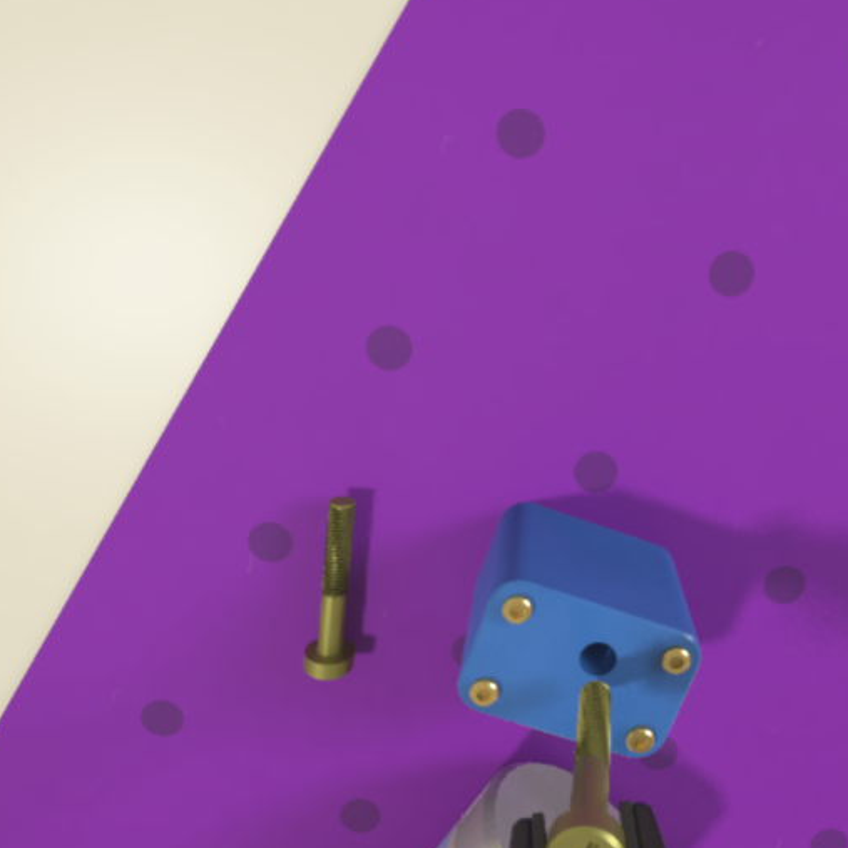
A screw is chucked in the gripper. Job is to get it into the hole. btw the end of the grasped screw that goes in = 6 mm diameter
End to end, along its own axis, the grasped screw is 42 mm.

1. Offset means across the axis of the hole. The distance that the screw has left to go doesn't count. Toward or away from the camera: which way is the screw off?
Away from the camera

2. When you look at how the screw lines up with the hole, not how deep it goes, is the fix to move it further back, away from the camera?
No

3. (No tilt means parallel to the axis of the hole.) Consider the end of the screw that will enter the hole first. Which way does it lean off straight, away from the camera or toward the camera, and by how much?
Away from the camera, 5°

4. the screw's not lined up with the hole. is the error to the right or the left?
to the left

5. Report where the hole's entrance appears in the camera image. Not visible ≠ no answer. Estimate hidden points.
(598, 659)

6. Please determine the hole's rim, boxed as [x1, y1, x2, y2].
[578, 642, 617, 676]

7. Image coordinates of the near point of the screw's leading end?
(594, 679)

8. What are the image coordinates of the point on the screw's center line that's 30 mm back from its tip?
(589, 804)

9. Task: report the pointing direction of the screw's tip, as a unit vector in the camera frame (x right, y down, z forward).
[0.05, -0.14, 0.99]

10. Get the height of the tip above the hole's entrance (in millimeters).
5.4 mm

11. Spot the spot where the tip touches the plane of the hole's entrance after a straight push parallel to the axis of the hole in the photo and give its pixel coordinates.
(594, 676)
